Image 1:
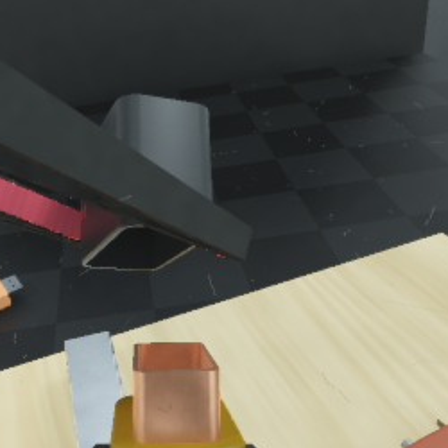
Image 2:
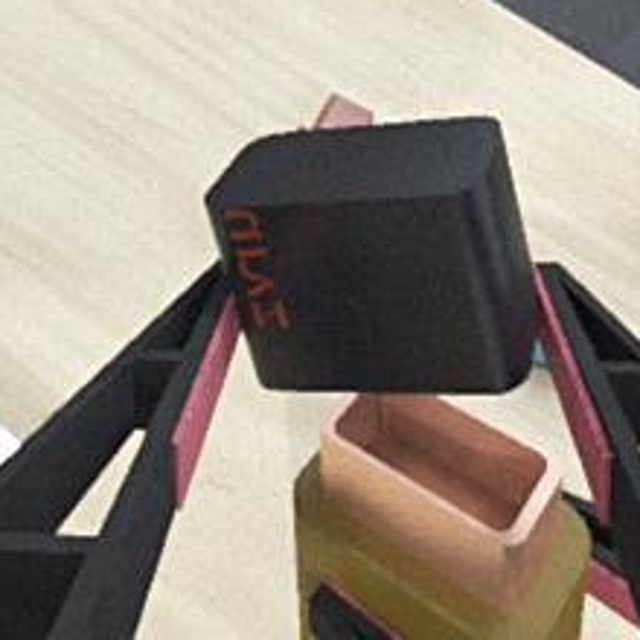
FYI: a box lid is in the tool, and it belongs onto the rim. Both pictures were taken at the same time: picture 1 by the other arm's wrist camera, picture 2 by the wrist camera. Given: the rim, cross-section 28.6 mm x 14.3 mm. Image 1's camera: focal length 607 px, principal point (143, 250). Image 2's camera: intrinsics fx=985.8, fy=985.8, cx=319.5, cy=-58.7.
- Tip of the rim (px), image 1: (171, 355)
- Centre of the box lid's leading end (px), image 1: (142, 251)
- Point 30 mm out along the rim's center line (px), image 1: (169, 192)
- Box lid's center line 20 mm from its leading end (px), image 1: (140, 152)
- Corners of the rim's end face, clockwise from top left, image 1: (133, 343), (202, 341), (221, 370), (132, 372)
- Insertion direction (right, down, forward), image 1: [0.02, 1.00, 0.01]
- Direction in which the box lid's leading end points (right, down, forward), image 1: [0.02, 0.97, -0.26]
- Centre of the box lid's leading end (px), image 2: (399, 342)
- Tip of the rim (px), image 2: (438, 444)
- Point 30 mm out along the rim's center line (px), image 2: (443, 251)
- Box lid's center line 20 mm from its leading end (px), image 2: (358, 187)
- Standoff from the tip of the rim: 0.0193 m
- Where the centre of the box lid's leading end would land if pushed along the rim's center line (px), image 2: (399, 463)
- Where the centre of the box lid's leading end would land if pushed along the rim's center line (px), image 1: (143, 353)

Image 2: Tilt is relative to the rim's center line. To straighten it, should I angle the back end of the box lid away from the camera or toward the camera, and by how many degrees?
Toward the camera, 8.2 degrees

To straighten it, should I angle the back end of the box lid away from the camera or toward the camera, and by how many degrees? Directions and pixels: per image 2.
Toward the camera, 8.2 degrees

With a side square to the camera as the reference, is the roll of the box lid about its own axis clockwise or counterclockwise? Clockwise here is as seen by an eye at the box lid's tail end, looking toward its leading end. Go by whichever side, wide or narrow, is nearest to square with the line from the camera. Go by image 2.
Clockwise

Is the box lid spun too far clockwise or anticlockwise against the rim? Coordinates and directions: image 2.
anticlockwise

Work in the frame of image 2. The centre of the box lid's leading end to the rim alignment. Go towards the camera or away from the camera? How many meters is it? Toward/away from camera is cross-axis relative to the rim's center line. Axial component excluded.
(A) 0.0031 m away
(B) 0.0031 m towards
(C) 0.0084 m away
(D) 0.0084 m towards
A

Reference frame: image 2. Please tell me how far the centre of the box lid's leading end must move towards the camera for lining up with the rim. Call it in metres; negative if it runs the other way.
-0.0031

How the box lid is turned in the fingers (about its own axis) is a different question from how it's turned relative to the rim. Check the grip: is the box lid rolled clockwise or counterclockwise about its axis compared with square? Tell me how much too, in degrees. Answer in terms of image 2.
Clockwise, 15.2 deg

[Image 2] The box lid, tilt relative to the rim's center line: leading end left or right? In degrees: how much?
Right, 13.3 deg
